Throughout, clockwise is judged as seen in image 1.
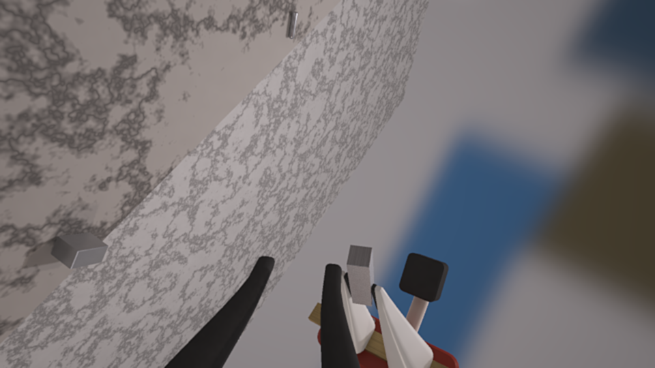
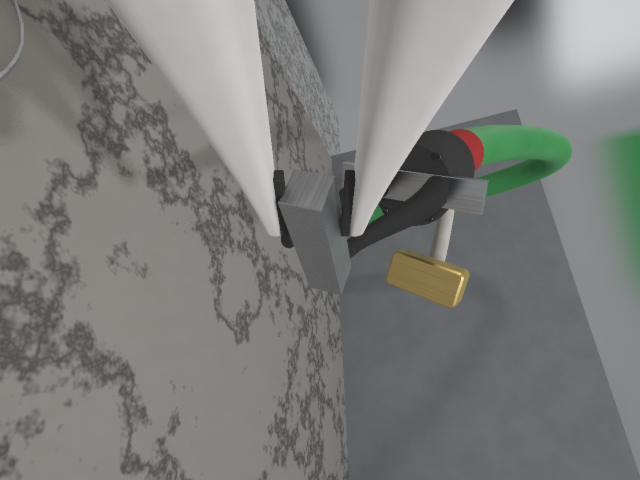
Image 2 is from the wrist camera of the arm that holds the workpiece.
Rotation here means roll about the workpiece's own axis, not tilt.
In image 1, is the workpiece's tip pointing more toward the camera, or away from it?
toward

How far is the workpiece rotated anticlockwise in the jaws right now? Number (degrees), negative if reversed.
19

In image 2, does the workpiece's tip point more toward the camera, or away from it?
away

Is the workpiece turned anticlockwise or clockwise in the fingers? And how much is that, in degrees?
19 degrees anticlockwise
